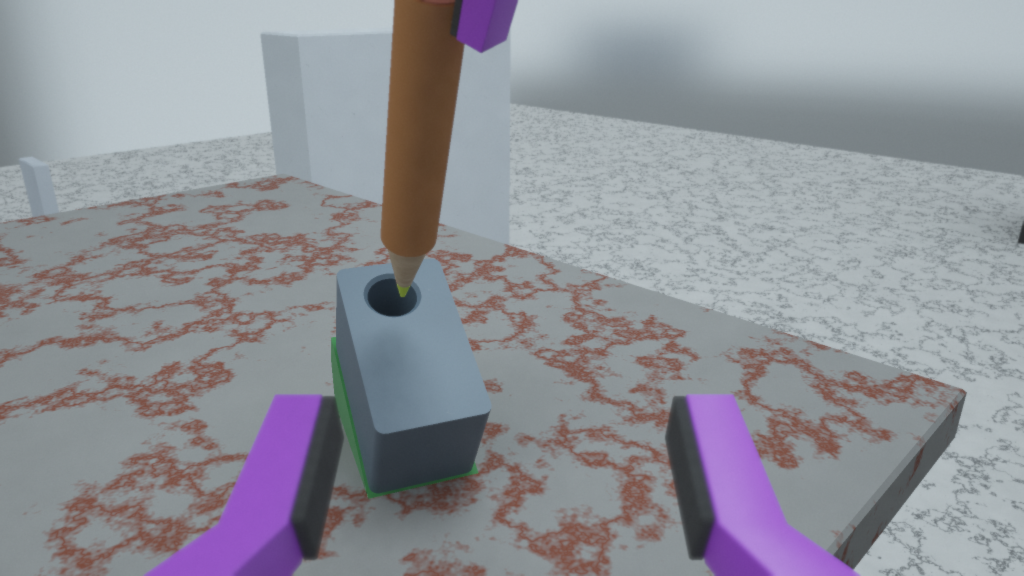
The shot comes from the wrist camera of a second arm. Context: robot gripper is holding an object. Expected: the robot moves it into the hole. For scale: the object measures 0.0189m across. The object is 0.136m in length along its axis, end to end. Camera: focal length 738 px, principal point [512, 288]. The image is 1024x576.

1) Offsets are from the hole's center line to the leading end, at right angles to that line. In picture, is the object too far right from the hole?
Yes

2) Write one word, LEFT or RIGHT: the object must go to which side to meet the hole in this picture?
LEFT

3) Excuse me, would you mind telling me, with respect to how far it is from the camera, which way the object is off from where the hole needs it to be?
Too near the camera
